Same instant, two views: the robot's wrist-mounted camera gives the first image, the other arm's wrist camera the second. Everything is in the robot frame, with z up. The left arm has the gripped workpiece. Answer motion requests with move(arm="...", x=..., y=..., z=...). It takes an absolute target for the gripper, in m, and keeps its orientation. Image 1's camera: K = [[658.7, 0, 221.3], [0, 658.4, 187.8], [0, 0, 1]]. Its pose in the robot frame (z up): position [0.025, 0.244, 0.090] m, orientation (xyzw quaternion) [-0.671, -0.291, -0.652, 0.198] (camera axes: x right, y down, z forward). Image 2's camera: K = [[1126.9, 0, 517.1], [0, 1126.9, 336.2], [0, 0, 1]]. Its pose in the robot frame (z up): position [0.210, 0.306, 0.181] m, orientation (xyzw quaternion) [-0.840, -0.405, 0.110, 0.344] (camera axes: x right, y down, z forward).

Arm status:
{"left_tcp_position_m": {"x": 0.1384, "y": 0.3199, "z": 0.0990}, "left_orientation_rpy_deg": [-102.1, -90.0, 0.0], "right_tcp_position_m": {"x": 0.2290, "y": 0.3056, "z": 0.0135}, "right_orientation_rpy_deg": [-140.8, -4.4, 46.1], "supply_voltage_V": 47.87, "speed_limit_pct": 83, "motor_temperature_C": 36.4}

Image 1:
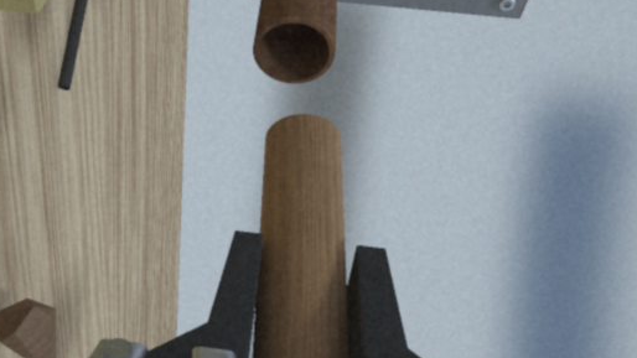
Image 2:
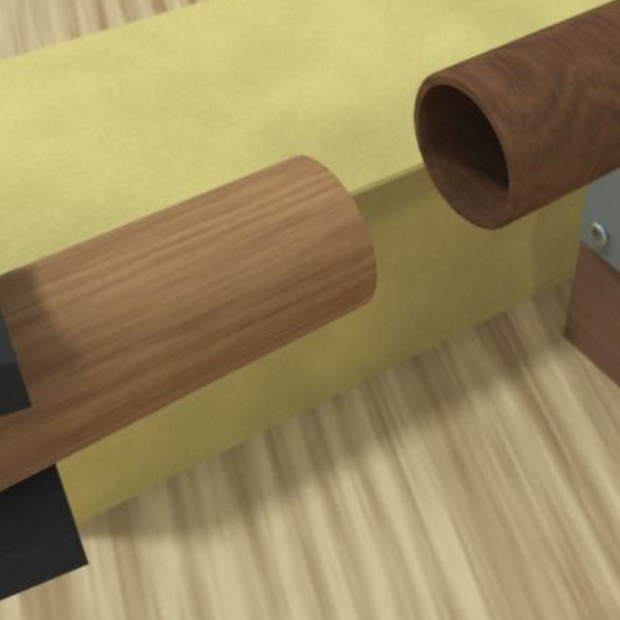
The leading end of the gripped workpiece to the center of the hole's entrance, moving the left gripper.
move(arm="left", x=0.1321, y=0.3440, z=0.0947)
